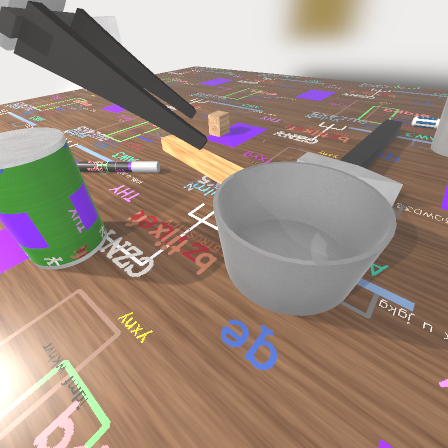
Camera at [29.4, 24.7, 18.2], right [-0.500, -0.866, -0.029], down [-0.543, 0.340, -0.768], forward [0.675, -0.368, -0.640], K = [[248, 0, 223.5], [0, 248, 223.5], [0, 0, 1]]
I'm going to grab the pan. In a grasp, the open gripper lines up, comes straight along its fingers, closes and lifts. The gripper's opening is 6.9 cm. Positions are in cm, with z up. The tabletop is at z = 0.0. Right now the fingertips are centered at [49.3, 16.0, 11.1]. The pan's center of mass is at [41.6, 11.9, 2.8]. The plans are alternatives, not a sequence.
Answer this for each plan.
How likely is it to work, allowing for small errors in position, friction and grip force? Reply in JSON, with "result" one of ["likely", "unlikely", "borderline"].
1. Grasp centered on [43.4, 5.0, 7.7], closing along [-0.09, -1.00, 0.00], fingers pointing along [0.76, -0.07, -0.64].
{"result": "unlikely"}
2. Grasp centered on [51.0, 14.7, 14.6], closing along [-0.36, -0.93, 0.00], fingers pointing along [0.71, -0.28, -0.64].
{"result": "unlikely"}
